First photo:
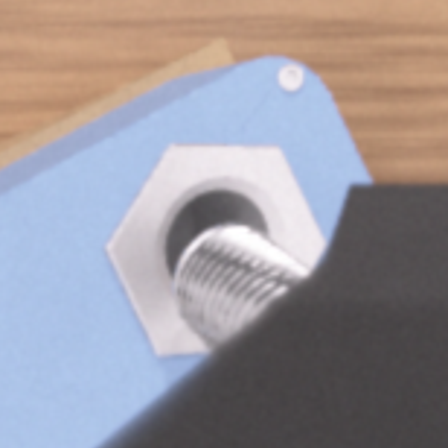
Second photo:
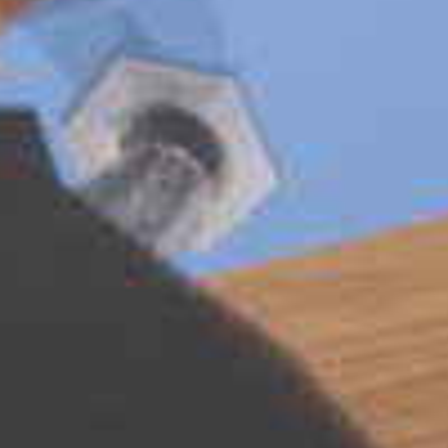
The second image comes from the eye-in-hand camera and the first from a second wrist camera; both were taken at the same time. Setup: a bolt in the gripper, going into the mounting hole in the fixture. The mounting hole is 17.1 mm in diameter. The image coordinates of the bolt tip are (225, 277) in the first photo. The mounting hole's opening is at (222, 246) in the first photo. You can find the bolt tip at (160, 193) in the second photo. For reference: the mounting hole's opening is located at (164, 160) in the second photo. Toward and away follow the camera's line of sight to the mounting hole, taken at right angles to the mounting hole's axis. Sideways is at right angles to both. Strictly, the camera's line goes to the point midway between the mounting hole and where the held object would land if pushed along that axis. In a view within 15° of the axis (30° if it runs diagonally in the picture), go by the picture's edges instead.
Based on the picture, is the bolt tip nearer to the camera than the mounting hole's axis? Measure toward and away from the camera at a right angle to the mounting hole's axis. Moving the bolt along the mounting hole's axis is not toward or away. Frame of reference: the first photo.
yes
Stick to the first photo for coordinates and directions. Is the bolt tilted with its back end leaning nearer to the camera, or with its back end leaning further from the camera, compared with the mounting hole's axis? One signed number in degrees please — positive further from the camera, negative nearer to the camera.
6
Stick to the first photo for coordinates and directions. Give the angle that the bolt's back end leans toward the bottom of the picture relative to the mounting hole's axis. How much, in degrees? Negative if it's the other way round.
10
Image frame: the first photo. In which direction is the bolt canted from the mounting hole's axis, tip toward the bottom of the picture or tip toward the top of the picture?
up
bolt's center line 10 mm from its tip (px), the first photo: (250, 300)
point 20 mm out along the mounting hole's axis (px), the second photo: (119, 225)
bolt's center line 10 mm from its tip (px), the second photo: (134, 215)
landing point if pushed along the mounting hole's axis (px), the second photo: (191, 147)
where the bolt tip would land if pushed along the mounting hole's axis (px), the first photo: (196, 268)
